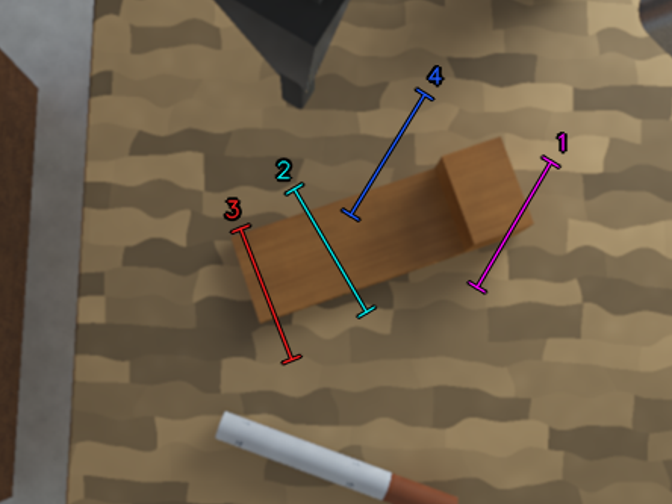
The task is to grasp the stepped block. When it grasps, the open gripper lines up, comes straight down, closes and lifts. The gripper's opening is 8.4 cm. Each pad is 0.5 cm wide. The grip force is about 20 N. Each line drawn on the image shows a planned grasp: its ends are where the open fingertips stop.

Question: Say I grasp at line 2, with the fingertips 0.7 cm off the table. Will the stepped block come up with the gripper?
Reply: Yes.
